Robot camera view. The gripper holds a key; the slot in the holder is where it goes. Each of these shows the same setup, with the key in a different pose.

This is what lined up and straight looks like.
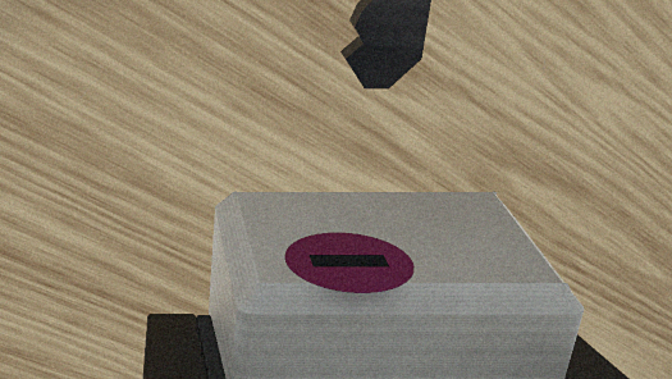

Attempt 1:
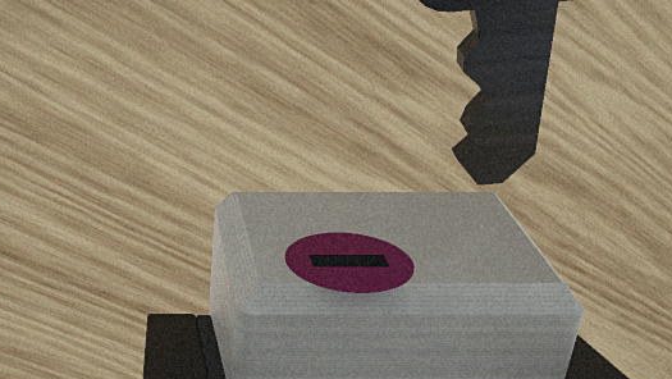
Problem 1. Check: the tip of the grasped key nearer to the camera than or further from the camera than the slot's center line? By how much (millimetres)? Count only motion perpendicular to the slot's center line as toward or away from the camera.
0.3 mm nearer

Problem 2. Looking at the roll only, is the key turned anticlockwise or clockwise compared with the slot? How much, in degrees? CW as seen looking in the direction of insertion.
1° clockwise

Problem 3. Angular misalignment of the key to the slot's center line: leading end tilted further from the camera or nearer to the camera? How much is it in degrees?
6° further

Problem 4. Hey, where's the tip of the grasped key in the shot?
(486, 178)

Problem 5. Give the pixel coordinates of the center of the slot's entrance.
(348, 261)

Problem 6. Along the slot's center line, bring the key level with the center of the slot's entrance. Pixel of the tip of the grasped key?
(465, 279)

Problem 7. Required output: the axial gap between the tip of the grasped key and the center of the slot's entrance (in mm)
11.7

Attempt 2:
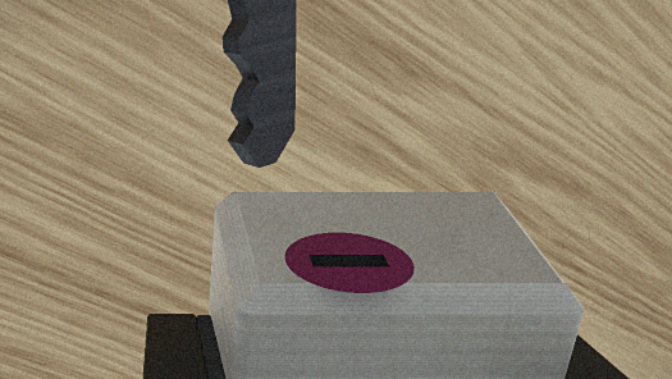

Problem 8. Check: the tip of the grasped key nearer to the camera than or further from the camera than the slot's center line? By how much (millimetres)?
0.6 mm further

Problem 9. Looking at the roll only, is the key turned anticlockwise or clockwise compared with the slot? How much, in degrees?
36° anticlockwise

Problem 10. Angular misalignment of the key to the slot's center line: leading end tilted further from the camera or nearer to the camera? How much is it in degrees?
6° nearer

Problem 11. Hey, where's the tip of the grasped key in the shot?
(259, 163)

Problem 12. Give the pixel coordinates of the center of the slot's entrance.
(348, 261)

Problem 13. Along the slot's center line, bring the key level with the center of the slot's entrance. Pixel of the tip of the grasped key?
(252, 249)

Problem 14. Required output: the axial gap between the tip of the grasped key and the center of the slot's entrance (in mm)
10.3

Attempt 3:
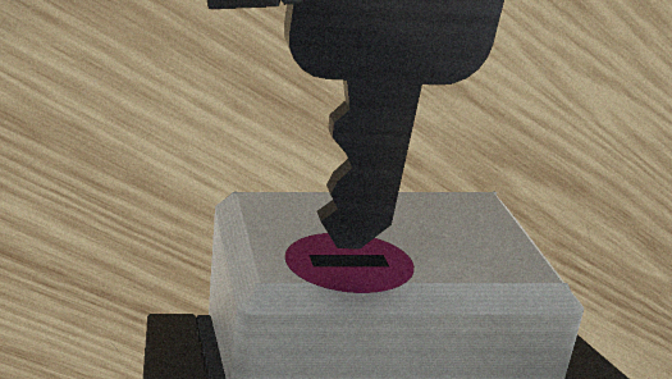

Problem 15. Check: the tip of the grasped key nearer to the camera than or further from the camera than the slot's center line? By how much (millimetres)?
2.1 mm nearer

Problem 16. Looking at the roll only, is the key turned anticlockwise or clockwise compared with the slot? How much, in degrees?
1° clockwise

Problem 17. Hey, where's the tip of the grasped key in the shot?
(346, 243)

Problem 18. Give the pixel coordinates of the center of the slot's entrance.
(348, 261)

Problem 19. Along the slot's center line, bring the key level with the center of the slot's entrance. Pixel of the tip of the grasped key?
(342, 269)

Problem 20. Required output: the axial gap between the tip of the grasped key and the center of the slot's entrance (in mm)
3.2

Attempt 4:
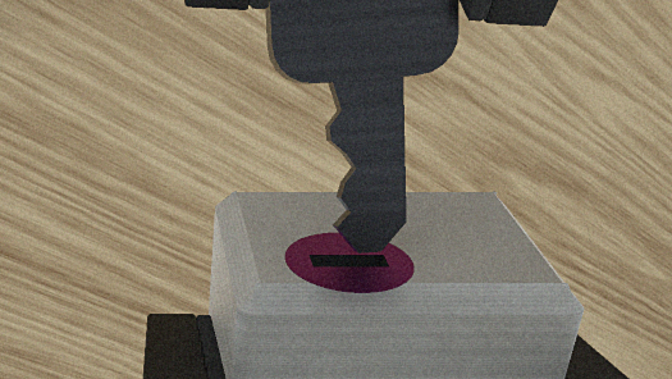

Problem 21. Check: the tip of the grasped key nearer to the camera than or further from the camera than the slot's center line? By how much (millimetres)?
0.5 mm further

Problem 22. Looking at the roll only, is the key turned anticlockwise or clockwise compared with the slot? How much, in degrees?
0°

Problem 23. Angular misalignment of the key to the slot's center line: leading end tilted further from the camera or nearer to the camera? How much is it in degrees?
19° nearer

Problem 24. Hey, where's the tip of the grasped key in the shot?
(367, 251)

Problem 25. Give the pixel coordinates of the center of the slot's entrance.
(348, 261)

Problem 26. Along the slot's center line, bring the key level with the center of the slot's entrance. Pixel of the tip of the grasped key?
(365, 261)

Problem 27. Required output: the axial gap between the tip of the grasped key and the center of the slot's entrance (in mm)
1.3

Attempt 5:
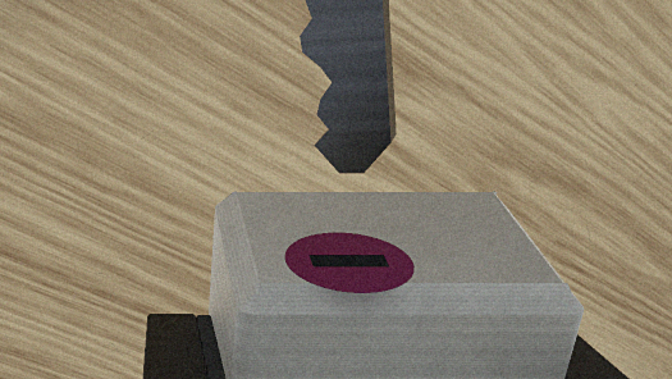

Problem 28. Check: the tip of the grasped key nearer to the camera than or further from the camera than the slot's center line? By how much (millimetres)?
5.7 mm nearer

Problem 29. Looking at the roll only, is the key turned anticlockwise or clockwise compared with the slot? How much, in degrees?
25° clockwise

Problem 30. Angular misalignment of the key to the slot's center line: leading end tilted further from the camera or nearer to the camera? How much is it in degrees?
2° nearer

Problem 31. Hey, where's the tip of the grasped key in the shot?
(354, 169)

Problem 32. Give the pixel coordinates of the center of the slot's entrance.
(348, 261)

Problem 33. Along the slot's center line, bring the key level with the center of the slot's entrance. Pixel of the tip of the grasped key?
(338, 285)

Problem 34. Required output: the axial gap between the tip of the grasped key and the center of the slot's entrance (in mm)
13.2

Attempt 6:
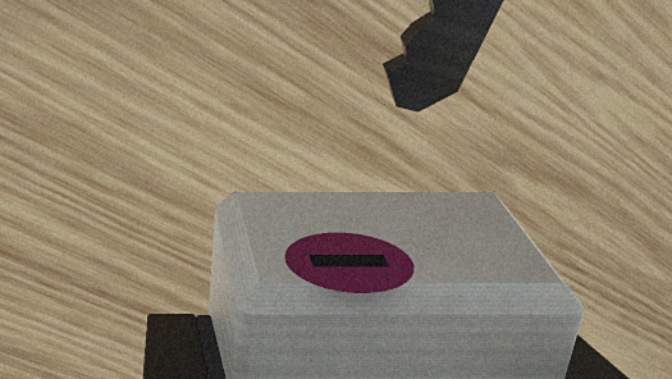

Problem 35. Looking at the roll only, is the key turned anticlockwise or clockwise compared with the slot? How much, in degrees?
0°

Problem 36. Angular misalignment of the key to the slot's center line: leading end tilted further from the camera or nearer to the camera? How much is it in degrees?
3° further

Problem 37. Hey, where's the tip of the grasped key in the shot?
(404, 103)

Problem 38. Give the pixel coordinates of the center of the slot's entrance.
(348, 261)

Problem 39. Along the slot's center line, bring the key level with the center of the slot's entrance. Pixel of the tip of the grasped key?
(379, 262)

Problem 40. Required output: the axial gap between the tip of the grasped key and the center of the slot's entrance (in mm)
18.0

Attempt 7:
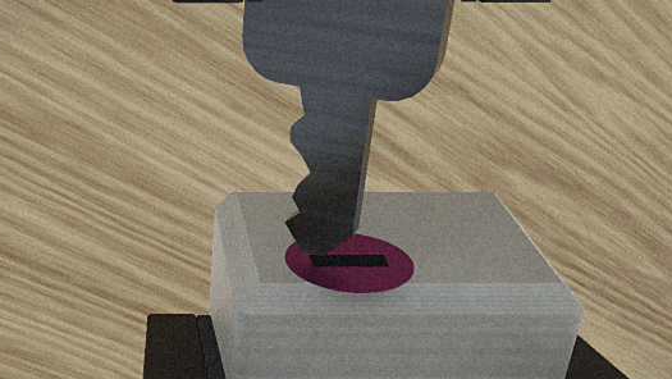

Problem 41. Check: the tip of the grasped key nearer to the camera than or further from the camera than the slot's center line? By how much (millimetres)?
1.0 mm nearer

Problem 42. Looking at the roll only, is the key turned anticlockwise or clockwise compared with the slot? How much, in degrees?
28° clockwise

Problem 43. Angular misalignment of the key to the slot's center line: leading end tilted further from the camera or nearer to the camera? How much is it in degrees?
0°

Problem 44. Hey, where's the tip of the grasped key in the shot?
(316, 249)

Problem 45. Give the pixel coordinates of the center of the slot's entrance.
(348, 261)

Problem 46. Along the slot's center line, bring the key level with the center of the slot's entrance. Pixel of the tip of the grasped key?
(314, 261)

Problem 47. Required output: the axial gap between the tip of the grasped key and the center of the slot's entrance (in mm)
1.5
